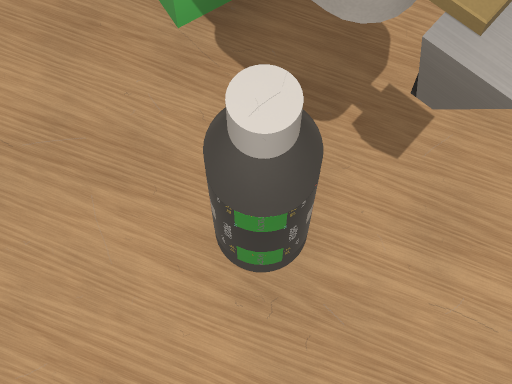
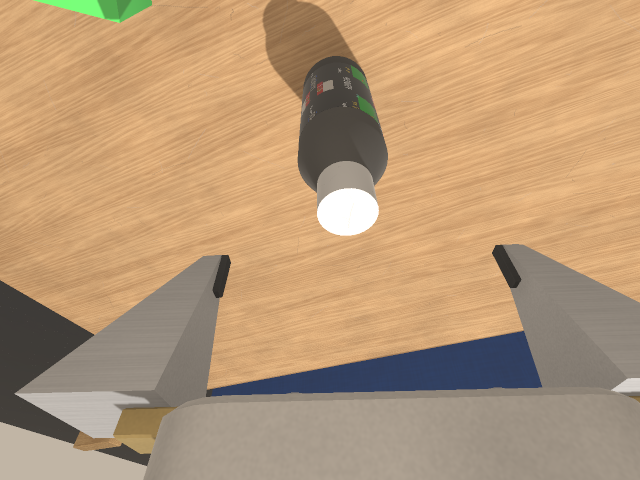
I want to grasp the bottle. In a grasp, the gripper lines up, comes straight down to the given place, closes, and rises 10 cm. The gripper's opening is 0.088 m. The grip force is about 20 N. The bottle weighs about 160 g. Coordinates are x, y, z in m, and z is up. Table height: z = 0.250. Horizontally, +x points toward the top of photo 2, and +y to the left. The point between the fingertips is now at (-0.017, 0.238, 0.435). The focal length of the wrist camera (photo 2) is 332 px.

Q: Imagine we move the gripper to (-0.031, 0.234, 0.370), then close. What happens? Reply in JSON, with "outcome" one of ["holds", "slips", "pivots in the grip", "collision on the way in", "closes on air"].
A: {"outcome": "holds"}

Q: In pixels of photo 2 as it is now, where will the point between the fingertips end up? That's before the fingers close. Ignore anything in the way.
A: (354, 178)
